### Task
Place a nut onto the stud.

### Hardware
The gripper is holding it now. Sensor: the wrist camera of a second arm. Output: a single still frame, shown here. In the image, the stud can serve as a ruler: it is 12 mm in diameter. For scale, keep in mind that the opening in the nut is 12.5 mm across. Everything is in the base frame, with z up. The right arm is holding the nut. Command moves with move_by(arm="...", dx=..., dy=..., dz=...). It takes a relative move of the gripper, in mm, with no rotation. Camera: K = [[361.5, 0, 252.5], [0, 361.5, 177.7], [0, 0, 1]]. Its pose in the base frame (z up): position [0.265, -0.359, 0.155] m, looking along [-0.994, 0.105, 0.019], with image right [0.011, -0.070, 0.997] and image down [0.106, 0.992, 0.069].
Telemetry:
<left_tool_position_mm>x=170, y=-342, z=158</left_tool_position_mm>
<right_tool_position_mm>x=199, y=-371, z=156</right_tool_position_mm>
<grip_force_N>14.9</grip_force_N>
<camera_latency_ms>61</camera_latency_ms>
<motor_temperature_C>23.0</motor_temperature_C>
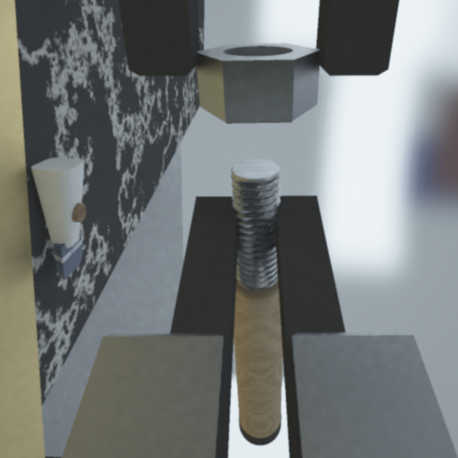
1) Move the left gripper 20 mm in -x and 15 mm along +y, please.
move_by(arm="left", dx=-20, dy=15, dz=0)
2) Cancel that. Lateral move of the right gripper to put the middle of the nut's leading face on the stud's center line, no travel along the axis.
move_by(arm="right", dx=-9, dy=-3, dz=-1)
